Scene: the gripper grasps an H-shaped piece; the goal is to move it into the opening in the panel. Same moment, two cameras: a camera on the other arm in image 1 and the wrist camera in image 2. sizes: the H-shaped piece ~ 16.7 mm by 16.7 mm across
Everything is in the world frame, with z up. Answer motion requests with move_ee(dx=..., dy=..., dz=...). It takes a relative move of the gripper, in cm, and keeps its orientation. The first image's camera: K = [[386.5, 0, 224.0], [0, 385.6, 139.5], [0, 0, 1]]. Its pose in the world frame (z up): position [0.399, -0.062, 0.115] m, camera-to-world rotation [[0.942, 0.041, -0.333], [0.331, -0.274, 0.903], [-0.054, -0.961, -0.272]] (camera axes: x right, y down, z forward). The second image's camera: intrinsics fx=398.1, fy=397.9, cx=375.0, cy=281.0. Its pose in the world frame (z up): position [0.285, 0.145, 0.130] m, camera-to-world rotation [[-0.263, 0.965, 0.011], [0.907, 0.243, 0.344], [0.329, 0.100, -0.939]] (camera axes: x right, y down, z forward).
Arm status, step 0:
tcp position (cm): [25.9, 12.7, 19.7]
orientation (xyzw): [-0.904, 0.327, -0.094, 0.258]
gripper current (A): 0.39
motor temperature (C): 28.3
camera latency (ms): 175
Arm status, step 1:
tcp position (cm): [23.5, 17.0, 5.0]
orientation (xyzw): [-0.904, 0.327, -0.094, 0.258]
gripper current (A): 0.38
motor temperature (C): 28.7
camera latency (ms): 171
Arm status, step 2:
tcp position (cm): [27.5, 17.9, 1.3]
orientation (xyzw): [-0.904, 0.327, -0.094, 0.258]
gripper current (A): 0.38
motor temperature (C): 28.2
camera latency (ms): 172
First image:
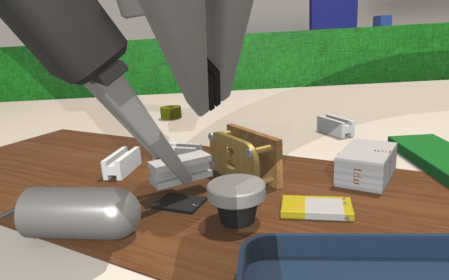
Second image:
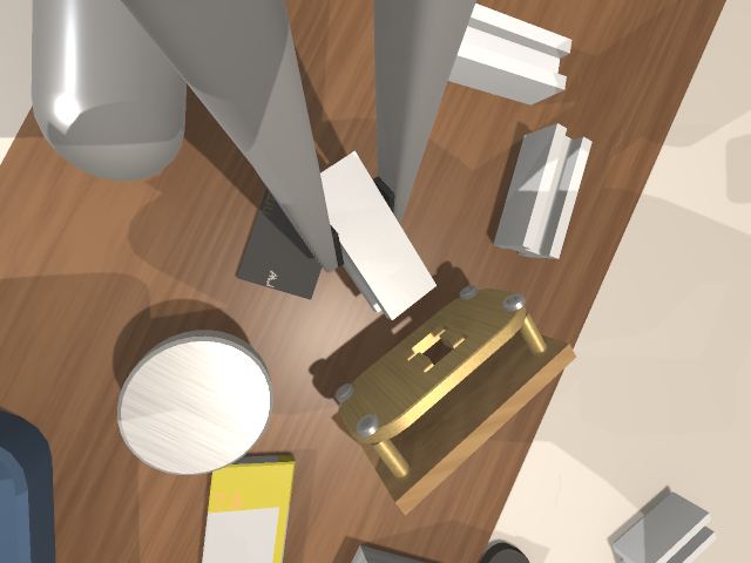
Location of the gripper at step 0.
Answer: [25.9, 12.7, 19.7]
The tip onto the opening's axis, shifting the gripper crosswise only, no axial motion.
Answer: move_ee(dx=0.0, dy=0.0, dz=0.0)
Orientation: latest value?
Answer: [-0.904, 0.327, -0.094, 0.258]
